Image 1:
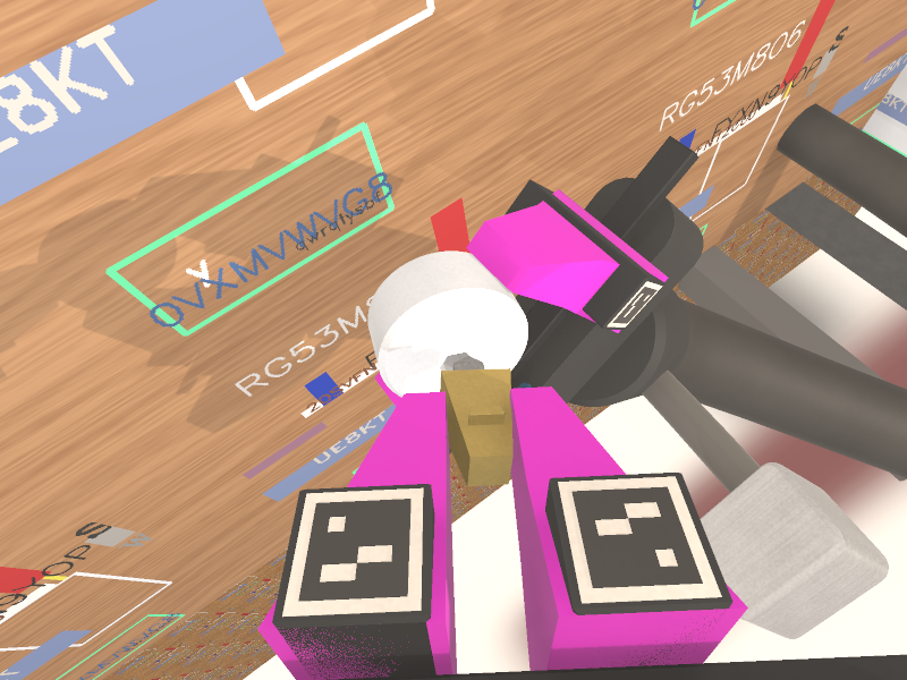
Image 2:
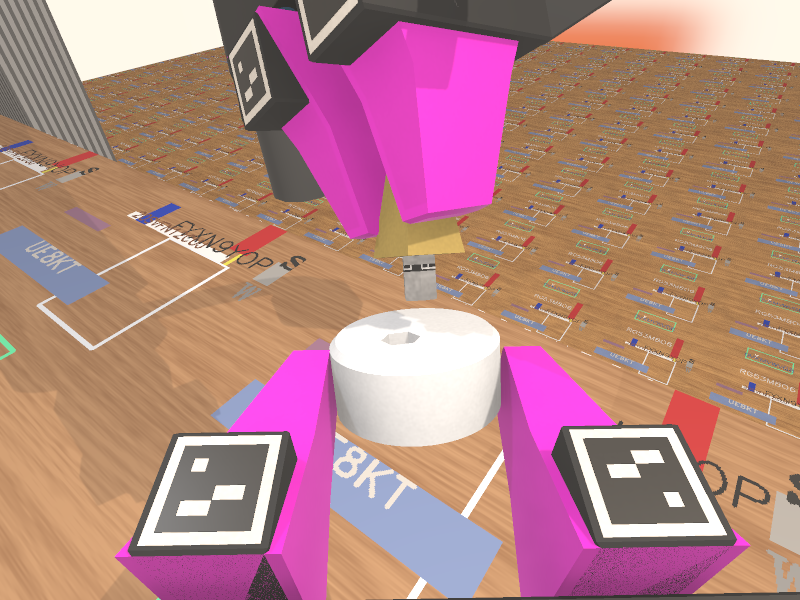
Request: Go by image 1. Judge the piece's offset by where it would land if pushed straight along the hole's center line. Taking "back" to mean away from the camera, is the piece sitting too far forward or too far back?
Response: too far forward
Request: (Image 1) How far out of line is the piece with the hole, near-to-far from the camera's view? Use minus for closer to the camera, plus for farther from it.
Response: -5.5 mm
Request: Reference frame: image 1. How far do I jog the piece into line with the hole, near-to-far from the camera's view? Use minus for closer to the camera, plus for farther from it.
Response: +5.5 mm
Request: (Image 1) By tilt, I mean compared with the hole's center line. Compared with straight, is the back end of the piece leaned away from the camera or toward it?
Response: Toward the camera
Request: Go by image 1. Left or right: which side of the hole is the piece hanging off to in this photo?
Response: right
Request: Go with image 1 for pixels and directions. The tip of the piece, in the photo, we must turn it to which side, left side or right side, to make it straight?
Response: left
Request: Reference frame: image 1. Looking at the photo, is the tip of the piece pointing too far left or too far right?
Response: It's pointing too far right.
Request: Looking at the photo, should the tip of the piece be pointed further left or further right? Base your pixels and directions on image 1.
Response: It should be pointed further left.
